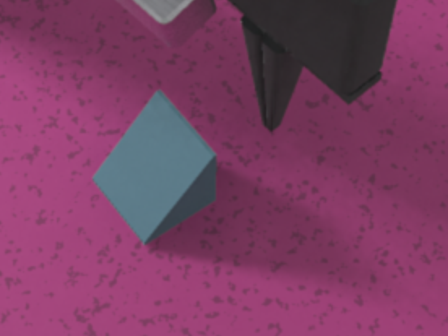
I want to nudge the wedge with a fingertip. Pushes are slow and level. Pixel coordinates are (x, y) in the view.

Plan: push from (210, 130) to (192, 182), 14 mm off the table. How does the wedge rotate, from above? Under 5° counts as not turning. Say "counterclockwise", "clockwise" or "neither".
clockwise

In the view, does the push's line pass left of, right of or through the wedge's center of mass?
Right of it

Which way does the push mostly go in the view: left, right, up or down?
down
